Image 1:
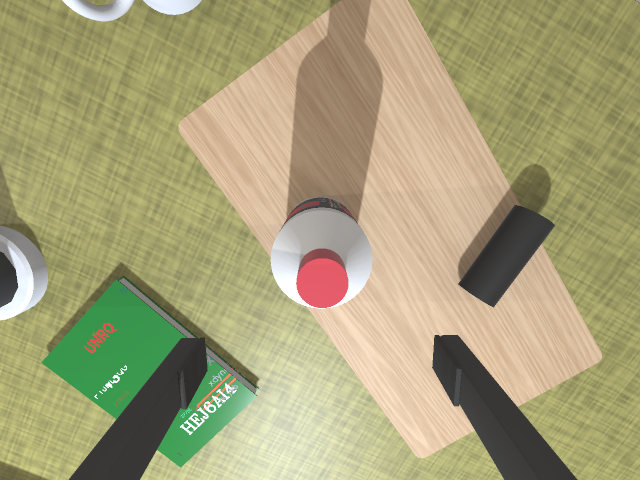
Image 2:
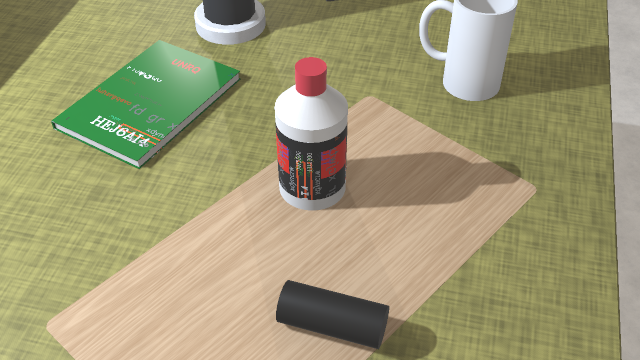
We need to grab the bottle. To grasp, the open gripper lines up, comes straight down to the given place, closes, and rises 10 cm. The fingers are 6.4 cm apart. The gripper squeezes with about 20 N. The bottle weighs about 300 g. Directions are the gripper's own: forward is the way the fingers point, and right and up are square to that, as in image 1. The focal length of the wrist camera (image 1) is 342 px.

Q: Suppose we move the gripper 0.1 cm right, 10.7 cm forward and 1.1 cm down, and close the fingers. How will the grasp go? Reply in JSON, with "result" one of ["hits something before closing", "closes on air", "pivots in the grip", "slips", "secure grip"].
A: {"result": "secure grip"}

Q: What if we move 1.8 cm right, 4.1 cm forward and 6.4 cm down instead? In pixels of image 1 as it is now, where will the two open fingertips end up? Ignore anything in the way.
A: [289, 436] and [434, 434]

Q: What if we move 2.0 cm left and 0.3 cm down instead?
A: [136, 362] and [361, 360]
